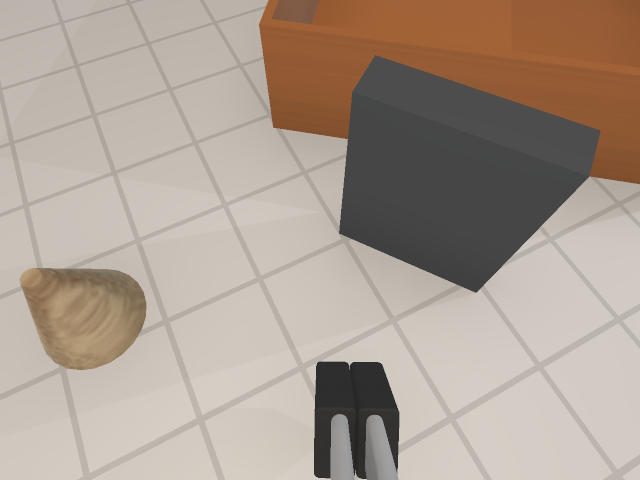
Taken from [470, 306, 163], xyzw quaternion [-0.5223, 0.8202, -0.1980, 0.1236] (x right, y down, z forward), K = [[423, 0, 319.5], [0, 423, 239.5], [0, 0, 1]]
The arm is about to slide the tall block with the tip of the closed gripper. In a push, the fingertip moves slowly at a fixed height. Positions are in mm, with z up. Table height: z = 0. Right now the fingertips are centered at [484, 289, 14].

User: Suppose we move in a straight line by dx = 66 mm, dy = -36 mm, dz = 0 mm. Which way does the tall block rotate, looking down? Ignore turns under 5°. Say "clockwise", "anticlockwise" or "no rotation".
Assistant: clockwise
